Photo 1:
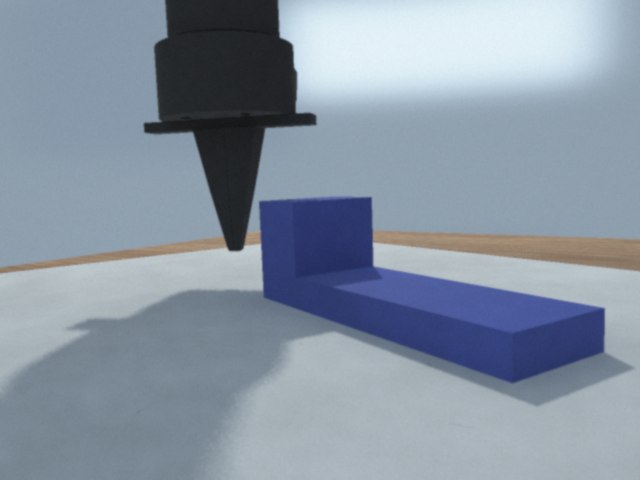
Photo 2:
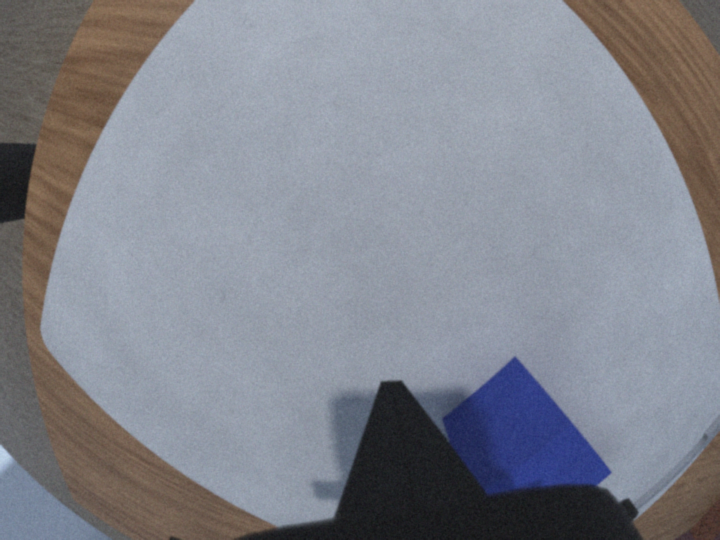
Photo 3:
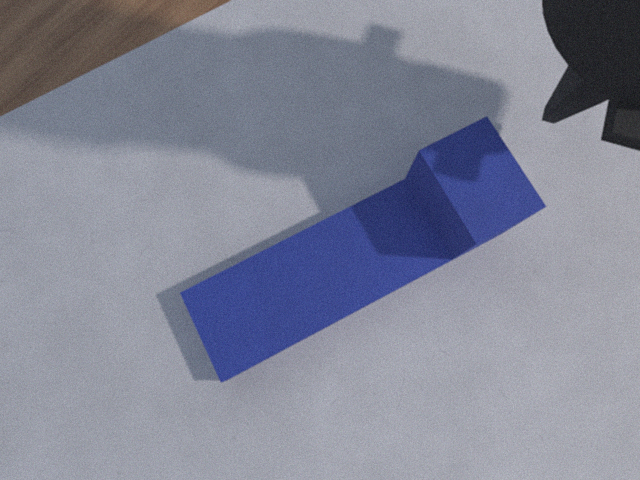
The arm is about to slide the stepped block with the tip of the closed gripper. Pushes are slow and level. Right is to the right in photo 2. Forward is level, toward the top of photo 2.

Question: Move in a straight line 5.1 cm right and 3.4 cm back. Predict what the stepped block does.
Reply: It slides along with almost no turn.
